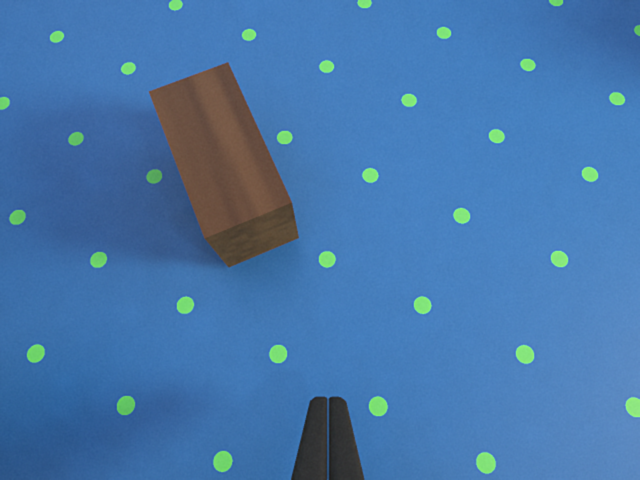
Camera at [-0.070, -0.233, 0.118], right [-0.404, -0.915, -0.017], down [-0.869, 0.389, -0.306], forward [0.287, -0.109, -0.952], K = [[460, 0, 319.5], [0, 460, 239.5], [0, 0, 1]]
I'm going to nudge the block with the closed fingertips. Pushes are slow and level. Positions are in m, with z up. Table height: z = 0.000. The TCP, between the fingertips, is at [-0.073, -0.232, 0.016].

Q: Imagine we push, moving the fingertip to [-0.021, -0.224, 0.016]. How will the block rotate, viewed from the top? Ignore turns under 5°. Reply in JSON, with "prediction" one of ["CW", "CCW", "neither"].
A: {"prediction": "CW"}
